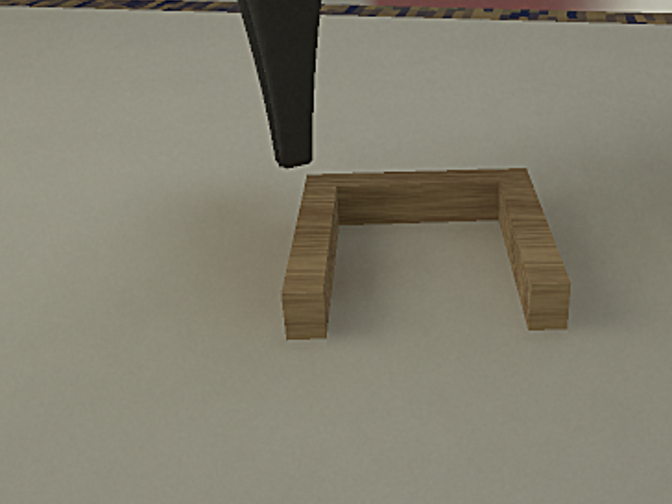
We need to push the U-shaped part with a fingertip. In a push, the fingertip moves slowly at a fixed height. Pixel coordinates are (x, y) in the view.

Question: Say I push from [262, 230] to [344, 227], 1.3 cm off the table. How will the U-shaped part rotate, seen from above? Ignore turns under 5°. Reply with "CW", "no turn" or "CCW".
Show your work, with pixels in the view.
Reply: In the view, it goes mostly right.
The center of mass is at [421, 229]. Projected to the push's height, it's at [420, 224].
The push's line passes through the center of mass.
Pushing right, through the center of mass, slides it with almost no turn.
Answer: no turn
